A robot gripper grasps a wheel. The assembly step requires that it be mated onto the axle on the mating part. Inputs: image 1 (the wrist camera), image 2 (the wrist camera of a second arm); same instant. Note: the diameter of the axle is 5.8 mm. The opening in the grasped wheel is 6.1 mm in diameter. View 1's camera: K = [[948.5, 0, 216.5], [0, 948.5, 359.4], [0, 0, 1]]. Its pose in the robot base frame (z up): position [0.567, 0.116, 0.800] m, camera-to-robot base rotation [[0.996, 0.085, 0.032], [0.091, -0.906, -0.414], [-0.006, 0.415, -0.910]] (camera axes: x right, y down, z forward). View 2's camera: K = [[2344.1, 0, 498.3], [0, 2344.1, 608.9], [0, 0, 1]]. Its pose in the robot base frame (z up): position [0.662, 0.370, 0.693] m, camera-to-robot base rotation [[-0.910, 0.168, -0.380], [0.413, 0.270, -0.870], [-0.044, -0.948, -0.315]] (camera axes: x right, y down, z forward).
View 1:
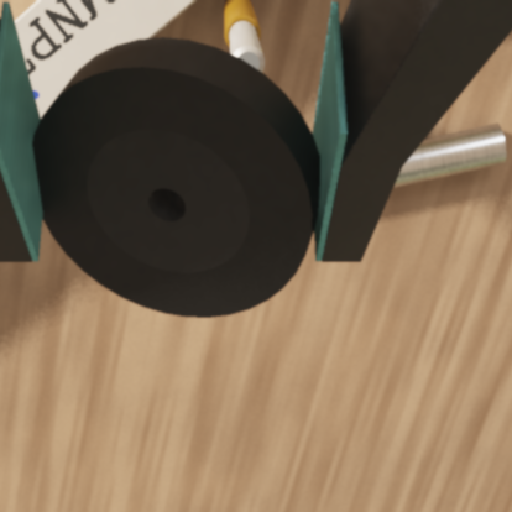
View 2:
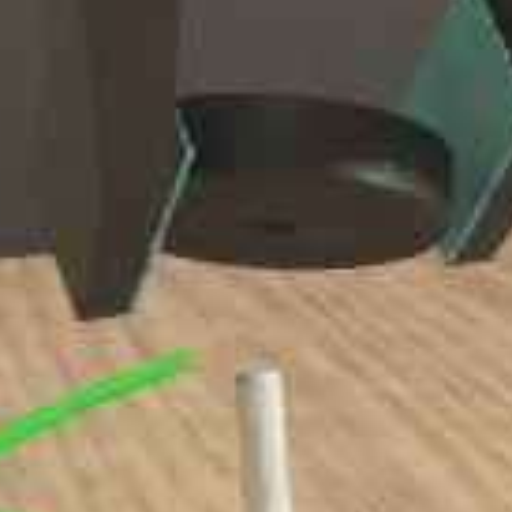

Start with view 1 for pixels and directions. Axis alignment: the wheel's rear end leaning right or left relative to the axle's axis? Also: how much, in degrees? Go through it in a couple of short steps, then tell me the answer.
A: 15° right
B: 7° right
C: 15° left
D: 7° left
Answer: Leading end at [186, 170]
10 mm back along its center line: [167, 204]
If it were straight, that would be at [183, 185]
The difference has a component of 16.9 px left
At about 6.44 px/mm, that's 16.9 / 6.44 = 2.6 mm
Its rear end leans asin(2.6 / 10) = 15° that way, so its leading end points right
Answer: C
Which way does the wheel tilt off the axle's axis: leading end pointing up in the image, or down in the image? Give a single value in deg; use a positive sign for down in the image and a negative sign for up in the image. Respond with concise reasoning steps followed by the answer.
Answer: Leading end at [186, 170]
10 mm back along its center line: [167, 204]
If it were straight, that would be at [183, 185]
The difference has a component of 20.9 px down in the image
At about 6.33 px/mm, that's 20.9 / 6.33 = 3.3 mm
Its rear end leans asin(3.3 / 10) = 19° that way, so its leading end points up in the image
Answer: -19
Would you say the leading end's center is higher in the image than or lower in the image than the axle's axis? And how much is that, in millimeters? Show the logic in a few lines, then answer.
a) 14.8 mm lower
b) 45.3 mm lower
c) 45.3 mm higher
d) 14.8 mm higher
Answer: Leading end at [186, 170], axle at [248, 63]
Gap along the axis ≈ 15.0 mm
Pushed straight on, it lands at [189, 150]
Its miss has a component of 86.6 px down in the image
Scale that way ≈ 5.84 px/mm
Offset = 86.6 / 5.84 = 14.8 mm
Answer: a
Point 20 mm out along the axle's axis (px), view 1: [251, 81]
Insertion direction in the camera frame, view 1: [0.01, -0.41, 0.91]
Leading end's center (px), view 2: [273, 227]
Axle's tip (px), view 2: [256, 371]
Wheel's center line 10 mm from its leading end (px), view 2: [276, 152]
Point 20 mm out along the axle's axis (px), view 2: [244, 210]
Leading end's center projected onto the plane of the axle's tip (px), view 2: [282, 340]
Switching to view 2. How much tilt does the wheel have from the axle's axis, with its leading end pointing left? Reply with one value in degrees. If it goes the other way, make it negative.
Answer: 6
